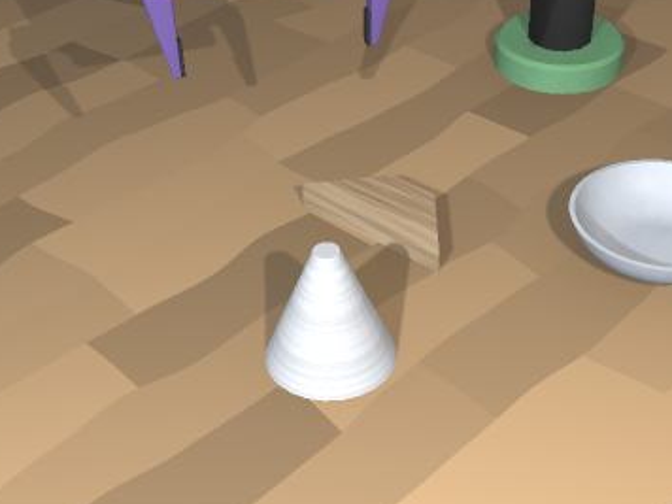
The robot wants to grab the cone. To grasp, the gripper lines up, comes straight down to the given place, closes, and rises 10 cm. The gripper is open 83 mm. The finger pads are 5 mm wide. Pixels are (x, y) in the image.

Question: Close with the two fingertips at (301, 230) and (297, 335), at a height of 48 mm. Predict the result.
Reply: A finger catches its edge, and pushes it aside.
